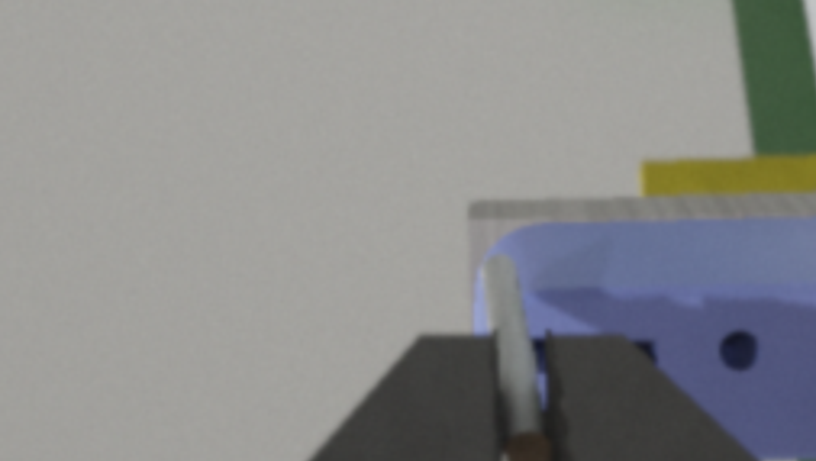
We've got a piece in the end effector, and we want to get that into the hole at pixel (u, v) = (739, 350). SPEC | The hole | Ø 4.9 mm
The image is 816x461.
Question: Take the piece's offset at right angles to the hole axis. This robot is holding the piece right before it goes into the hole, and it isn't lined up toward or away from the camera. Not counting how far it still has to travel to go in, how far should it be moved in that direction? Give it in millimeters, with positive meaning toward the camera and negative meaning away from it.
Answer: -18.3 mm

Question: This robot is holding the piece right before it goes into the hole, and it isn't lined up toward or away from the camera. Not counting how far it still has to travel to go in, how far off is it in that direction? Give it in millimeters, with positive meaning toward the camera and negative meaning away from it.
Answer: +18.3 mm

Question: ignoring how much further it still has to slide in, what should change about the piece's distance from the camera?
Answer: make it farther

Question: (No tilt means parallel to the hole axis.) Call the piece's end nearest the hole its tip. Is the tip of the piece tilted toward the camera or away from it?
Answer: toward

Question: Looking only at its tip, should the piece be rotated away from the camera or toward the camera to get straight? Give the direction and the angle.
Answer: Away from the camera, 7°

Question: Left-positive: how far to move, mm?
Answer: -24.0 mm

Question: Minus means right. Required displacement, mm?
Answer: -24.0 mm
